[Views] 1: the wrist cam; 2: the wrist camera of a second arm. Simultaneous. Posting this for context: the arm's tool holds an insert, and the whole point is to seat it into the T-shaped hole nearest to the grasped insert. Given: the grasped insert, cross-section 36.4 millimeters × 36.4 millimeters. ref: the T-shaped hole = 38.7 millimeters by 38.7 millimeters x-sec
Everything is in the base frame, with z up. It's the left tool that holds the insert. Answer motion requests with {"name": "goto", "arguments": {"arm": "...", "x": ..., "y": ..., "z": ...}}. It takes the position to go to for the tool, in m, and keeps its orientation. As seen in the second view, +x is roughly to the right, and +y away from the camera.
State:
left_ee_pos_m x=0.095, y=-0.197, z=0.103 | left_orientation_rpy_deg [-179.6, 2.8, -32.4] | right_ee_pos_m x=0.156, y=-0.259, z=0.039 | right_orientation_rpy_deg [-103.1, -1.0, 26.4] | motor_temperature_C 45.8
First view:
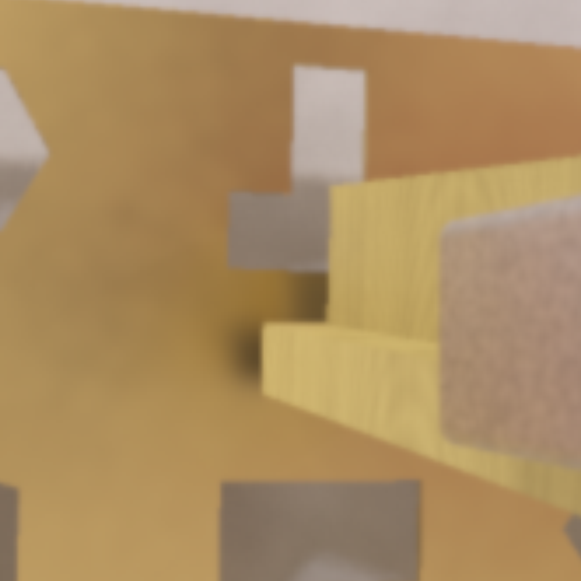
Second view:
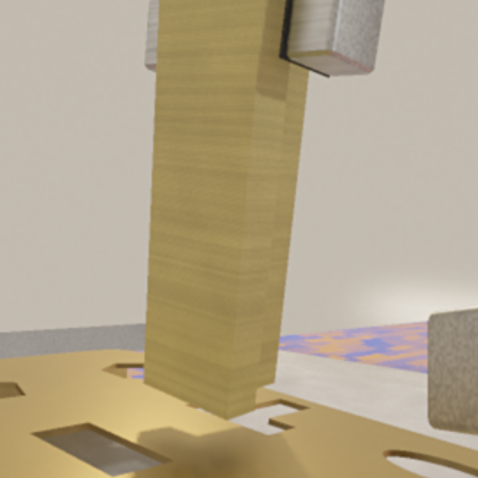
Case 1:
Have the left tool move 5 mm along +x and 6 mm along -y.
{"name": "goto", "arguments": {"arm": "left", "x": 0.100, "y": -0.203, "z": 0.103}}
